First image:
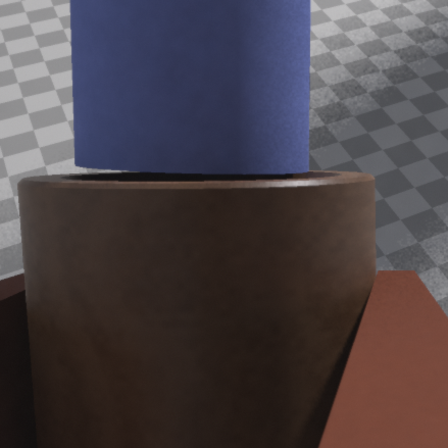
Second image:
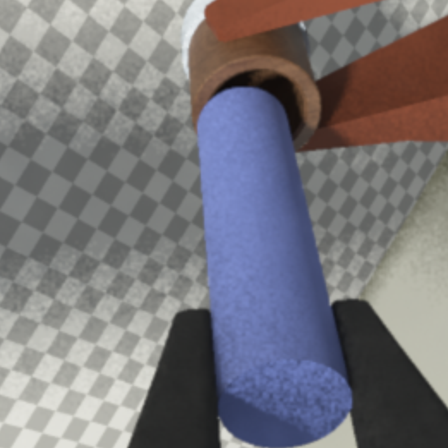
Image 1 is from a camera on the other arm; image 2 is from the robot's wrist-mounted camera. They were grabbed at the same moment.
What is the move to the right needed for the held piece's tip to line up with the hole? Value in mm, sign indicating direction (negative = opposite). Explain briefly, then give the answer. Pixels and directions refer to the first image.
Tip at (197, 167), hole at (208, 175)
Gap along the axis ≈ 0.6 mm
Pushed straight in, it lands at (197, 173)
Its miss has a component of 10.9 px to the left
Scale that way ≈ 10.23 px/mm
Offset = 10.9 / 10.23 = 1.1 mm
Final answer: +1.1

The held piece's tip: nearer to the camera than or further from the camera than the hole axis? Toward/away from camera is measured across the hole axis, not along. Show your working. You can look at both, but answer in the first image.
The first image: tip at (197, 167), hole at (208, 175)
The second image: tip at (242, 127), hole at (256, 114)
Let g be the gap along the axis, d the offset away from the first image's camera, and s the offset to the right in the first image
s ≈ -1.1 mm
In the first image it looks 0.8 mm out along the axis: 1.0 g + 0.04 d = 0.8
In the second image it looks -4.2 mm across the axis (right is positive): -0.94 d - 0.35 s = -4.2
Solving: g = 0.6 mm, d = 4.9 mm
Final answer: Further

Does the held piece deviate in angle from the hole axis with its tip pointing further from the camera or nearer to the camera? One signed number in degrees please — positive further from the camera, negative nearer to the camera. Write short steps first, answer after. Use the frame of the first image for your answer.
If it were straight, the held piece would be seen about 88° from end-on
It's seen about 87° from end-on
Its tail end leans 88 - 87 = 1° nearer to the camera, so its tip points further from the camera
Final answer: +1
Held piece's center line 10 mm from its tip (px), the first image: (196, 70)
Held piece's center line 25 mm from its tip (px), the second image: (250, 182)
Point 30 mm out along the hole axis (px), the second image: (269, 185)
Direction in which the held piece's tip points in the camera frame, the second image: [-0.05, -0.61, 0.79]
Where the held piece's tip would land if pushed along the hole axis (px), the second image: (242, 125)

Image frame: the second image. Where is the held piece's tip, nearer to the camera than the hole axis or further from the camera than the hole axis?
Further

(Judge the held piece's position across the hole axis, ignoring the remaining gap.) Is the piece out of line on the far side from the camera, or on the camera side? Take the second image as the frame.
On the far side from the camera, 2.8 mm.
